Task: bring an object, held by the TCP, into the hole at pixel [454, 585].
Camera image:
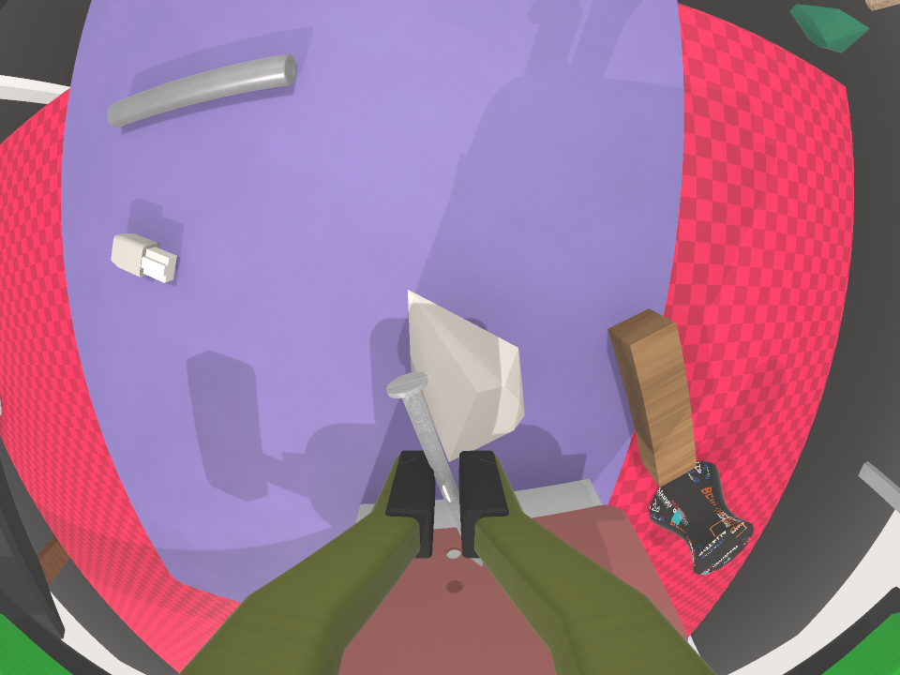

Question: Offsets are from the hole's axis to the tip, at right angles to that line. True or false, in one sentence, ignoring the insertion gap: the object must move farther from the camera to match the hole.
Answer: True, it must move farther from the camera.
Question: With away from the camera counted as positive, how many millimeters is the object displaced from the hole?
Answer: -8.2 mm
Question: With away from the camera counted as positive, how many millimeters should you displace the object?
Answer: 8.2 mm
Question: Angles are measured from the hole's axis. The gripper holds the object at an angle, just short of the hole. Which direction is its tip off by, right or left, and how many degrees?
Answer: Right, 10 degrees
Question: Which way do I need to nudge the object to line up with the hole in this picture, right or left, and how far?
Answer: Left, 9.1 mm
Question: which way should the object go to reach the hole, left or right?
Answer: left
